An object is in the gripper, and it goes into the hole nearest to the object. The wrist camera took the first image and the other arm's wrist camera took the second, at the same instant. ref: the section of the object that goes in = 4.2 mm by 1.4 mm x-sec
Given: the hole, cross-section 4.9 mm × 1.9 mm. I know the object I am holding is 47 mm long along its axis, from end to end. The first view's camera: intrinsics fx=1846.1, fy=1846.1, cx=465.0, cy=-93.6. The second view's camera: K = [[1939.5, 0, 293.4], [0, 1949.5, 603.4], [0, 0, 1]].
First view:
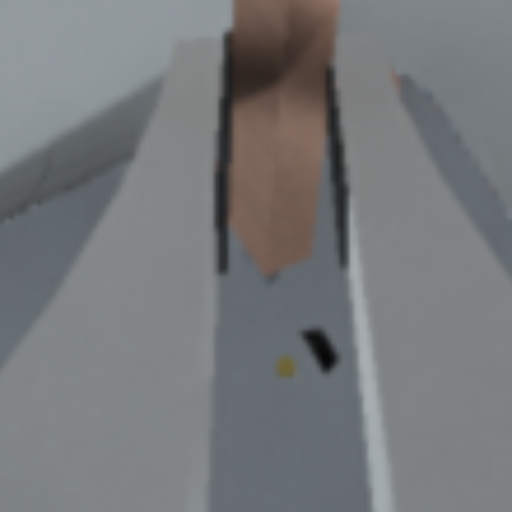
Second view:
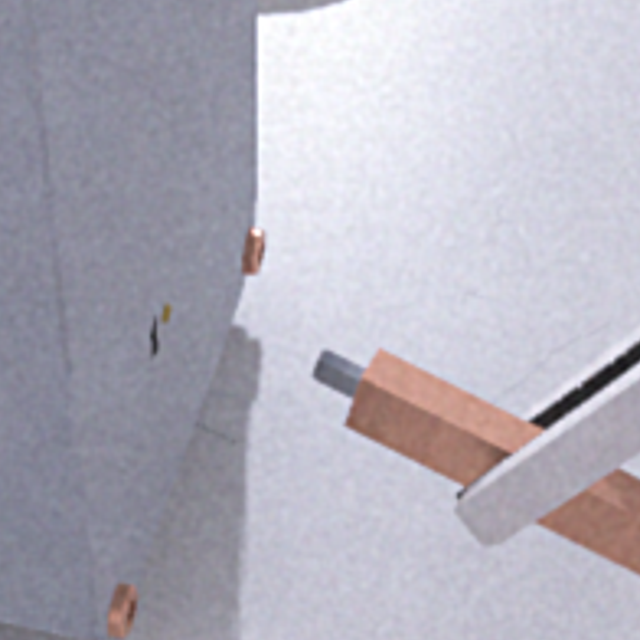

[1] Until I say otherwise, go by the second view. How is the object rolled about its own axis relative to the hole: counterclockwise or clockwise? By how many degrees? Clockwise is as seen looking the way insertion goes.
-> counterclockwise, 0.5 degrees
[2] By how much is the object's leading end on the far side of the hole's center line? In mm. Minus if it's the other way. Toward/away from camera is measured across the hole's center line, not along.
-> 5.3
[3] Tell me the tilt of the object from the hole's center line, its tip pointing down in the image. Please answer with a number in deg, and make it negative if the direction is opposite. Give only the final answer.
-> -15.8
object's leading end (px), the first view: [262, 271]
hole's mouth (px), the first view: [321, 348]
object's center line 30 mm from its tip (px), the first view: [283, 31]
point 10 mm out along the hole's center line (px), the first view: [321, 308]
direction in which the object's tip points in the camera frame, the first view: [-0.12, 0.76, 0.64]
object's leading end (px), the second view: [316, 364]
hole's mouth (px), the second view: [154, 339]
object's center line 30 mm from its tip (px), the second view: [577, 495]
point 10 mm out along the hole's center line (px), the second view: [249, 357]
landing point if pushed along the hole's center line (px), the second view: [166, 336]
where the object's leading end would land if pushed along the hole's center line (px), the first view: [267, 338]
